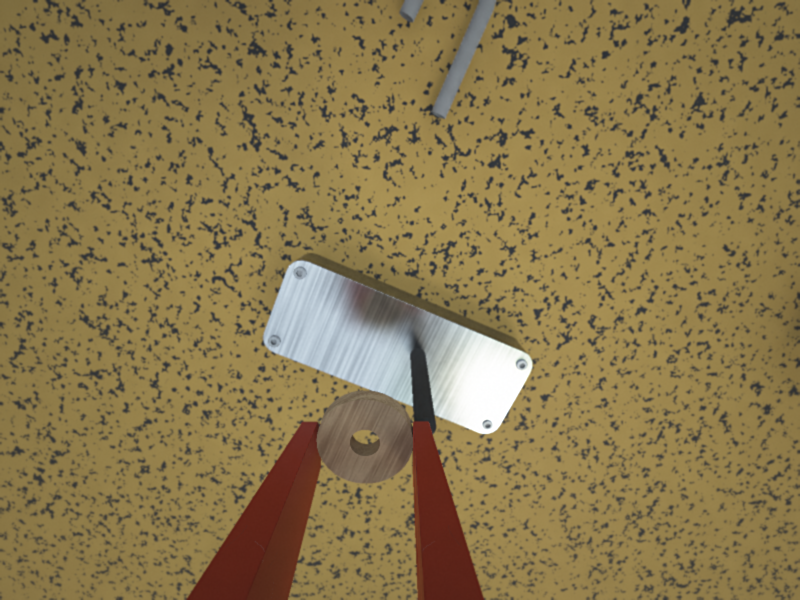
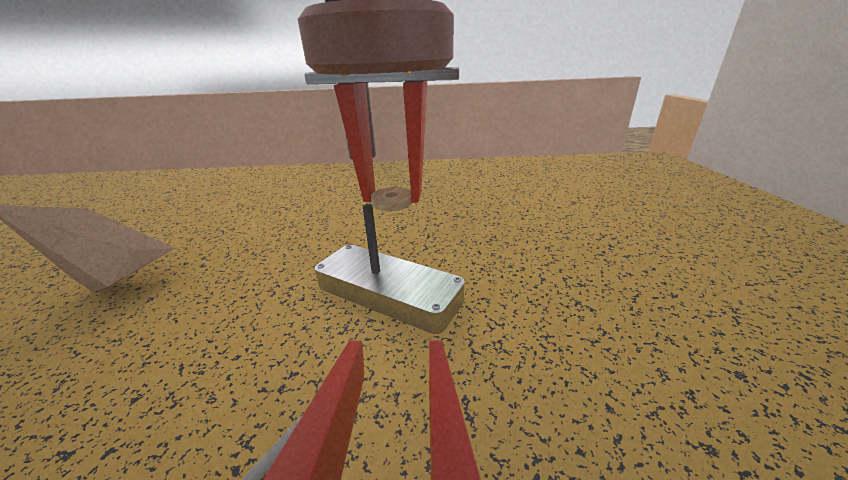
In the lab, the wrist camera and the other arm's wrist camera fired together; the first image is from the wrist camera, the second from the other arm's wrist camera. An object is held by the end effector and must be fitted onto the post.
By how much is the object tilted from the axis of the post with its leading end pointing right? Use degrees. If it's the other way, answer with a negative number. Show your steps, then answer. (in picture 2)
Leading end at [392, 202]
10 mm back along its center line: [391, 188]
If it were straight, that would be at [391, 188]
The difference has a component of 0.1 px left
At about 1.53 px/mm, that's 0.1 / 1.53 = 0.1 mm
Its back end leans asin(0.1 / 10) = 1° that way, so its leading end points right
Answer: +1

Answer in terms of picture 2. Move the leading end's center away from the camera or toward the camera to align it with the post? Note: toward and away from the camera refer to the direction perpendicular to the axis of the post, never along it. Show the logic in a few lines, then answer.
Picture 2: leading end at [392, 202], post at [367, 205]
Picture 1: leading end at [366, 431], post at [425, 429]
Let g be the gap along the axis, d the offset away from picture 2's camera, and s the offset to the right in picture 2
s ≈ 16.9 mm
In picture 2 it looks -0.2 mm out along the axis: 0.92 g + 0.39 d - 0.02 s = -0.2
In picture 1 it looks -1.0 mm out along the axis: 0.56 g + 0.82 d + 0.13 s = -1.0
Solving: g = 2.5 mm, d = -5.6 mm
Answer: Away

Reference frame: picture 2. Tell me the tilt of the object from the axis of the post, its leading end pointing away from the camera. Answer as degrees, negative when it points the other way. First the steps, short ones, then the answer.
If it were straight, the object would be seen about 67° from end-on
It's seen about 66° from end-on
Its back end leans 67 - 66 = 1° toward the camera, so its leading end points away from the camera
Answer: +1

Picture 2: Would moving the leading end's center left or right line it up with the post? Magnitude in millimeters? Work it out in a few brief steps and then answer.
Leading end at [392, 202], post at [367, 205]
Gap along the axis ≈ 2.5 mm
Pushed straight on, it lands at [392, 206]
Its miss has a component of 25.1 px right
Scale that way ≈ 1.49 px/mm
Offset = 25.1 / 1.49 = 16.8 mm
Answer: Left, 16.8 mm
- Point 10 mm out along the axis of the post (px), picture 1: [427, 450]
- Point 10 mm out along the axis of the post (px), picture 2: [365, 191]
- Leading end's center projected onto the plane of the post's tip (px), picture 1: [367, 426]

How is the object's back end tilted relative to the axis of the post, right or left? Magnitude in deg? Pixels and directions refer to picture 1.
0°

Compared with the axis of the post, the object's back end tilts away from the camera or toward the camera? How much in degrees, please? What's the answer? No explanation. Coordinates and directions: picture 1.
Toward, 1°
